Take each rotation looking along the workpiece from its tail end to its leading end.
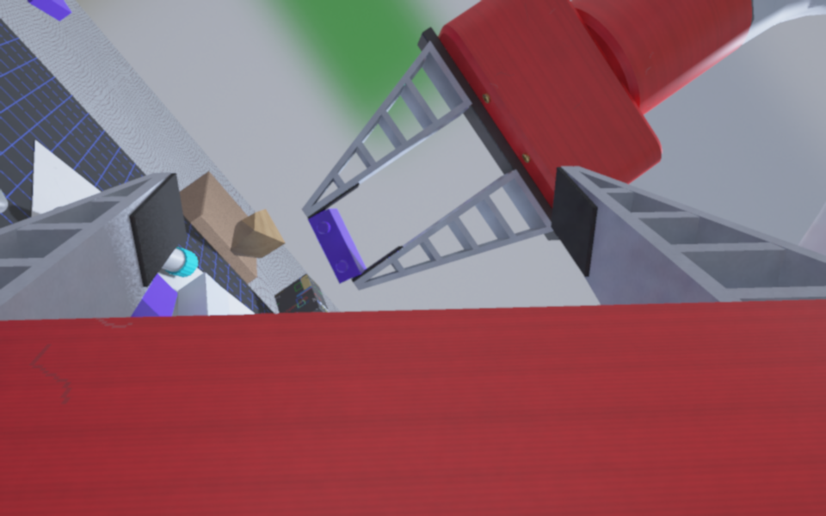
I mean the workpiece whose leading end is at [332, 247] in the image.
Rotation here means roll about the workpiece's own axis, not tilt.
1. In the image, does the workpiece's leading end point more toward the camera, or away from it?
Toward

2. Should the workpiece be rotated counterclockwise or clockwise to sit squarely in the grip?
Clockwise
